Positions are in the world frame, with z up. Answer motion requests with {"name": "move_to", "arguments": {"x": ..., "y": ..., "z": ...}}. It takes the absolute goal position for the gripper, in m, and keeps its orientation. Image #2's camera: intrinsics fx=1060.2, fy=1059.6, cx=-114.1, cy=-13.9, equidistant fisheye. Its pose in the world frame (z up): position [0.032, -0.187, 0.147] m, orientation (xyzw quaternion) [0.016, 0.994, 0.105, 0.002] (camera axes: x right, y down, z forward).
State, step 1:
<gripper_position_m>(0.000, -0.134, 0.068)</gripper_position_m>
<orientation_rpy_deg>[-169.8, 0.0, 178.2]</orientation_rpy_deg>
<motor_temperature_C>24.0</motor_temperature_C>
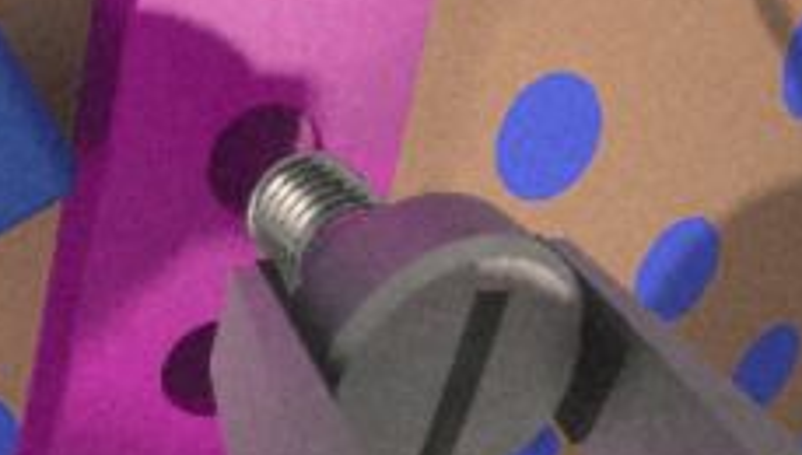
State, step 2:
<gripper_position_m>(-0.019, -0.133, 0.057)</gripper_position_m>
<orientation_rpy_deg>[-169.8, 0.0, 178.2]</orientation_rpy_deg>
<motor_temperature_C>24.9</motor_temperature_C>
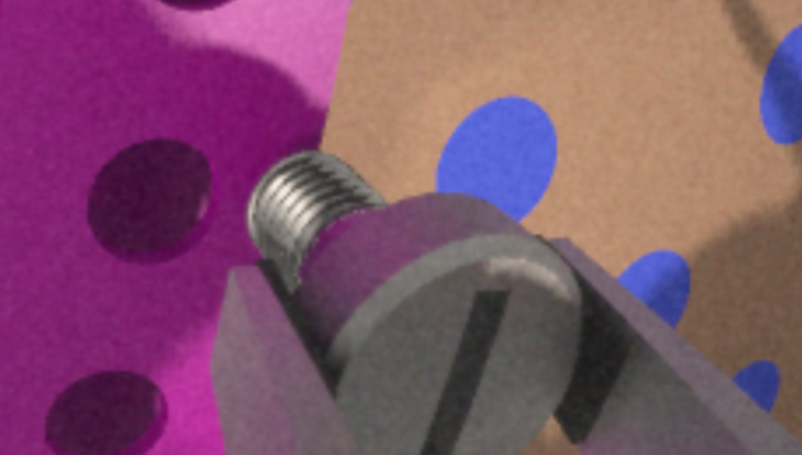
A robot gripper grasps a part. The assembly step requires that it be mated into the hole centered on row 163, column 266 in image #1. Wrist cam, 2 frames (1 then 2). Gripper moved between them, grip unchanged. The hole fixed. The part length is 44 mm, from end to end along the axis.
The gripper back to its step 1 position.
{"name": "move_to", "arguments": {"x": 0.000, "y": -0.134, "z": 0.068}}
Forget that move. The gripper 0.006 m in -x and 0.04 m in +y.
{"name": "move_to", "arguments": {"x": -0.025, "y": -0.093, "z": 0.057}}
